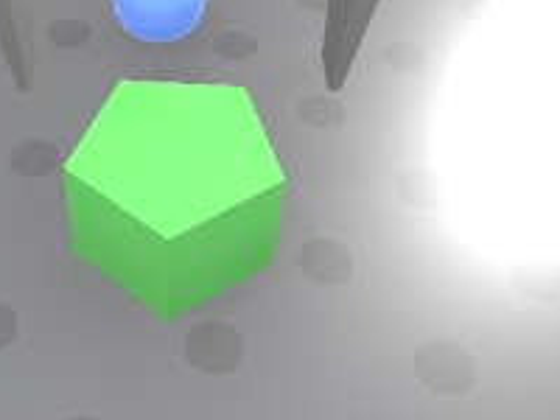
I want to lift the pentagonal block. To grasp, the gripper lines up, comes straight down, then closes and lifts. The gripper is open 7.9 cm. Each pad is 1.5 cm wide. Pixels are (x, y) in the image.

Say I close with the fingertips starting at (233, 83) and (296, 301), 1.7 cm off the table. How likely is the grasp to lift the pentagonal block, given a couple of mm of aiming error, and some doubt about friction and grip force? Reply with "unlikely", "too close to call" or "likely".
likely
